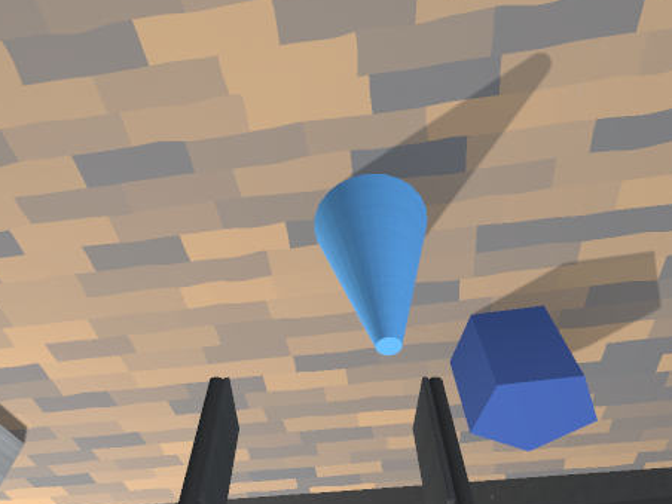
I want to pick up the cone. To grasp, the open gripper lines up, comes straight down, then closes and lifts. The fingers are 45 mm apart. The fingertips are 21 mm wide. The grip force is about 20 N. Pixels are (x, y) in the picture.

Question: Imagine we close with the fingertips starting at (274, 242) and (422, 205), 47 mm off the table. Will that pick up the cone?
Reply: No.
